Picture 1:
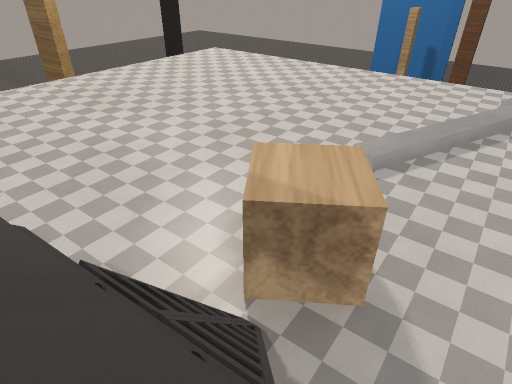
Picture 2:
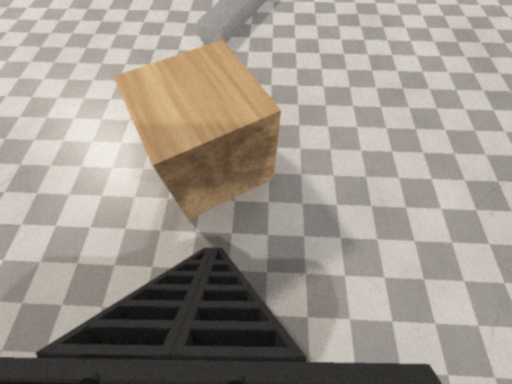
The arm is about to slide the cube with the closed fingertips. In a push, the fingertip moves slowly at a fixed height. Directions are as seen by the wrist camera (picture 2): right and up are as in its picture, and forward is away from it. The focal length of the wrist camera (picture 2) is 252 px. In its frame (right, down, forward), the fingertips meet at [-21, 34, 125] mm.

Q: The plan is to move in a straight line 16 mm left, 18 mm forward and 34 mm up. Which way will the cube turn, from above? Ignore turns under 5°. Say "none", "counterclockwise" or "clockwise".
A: clockwise

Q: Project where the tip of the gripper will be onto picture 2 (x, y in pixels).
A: [190, 191]

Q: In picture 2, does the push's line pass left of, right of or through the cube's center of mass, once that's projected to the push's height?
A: Left of it
